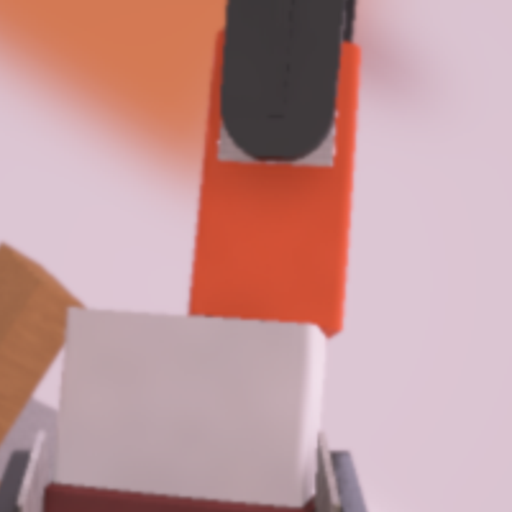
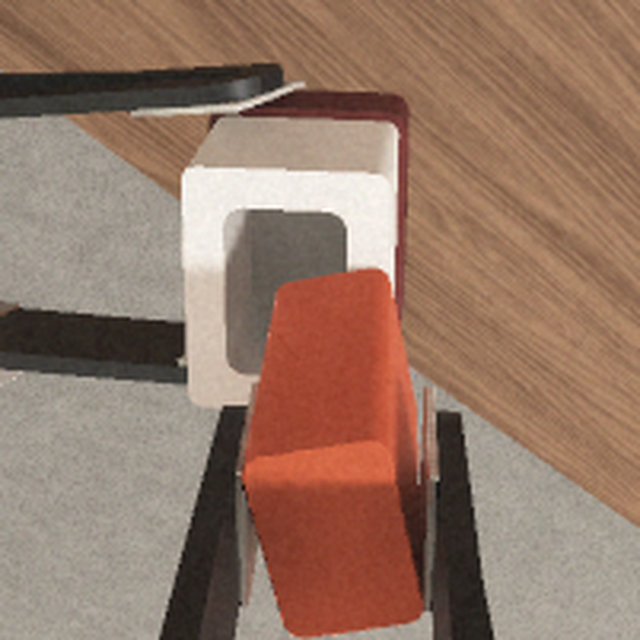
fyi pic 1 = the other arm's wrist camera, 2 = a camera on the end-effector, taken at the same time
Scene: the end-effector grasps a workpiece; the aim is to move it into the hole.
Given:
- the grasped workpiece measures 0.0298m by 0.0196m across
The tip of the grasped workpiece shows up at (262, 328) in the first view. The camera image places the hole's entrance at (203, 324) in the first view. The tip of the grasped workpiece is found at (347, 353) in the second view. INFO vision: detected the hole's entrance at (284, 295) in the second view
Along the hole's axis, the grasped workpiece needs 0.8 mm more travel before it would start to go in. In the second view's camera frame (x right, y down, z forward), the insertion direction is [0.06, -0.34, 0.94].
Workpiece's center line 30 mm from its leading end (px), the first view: (275, 182)
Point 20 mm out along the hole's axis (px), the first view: (212, 220)
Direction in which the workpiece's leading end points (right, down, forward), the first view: [-0.09, 0.98, -0.16]
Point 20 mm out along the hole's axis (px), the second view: (269, 346)
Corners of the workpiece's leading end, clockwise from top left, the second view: (272, 284), (387, 264), (419, 418), (309, 436)
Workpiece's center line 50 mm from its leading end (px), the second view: (337, 511)
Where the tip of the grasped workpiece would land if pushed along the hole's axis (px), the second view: (347, 351)
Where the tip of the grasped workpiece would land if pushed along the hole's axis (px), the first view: (262, 332)

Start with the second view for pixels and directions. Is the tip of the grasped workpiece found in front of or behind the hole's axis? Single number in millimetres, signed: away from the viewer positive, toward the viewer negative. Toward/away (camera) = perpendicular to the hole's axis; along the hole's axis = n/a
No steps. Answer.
7

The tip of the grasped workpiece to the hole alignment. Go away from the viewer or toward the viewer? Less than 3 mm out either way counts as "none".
Toward

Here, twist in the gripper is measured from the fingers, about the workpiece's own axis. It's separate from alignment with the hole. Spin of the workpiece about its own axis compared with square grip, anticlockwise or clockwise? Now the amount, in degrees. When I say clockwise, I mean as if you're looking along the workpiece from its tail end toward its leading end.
Anticlockwise, 12°

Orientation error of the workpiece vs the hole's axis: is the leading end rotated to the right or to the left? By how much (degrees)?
Left, 3°

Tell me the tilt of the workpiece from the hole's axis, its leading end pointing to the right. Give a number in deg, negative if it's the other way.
-3

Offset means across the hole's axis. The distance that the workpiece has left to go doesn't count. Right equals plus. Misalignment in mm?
13 mm

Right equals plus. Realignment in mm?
-13 mm

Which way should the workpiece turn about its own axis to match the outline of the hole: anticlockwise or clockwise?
Clockwise

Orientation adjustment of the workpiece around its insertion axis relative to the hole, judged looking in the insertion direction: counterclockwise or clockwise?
clockwise
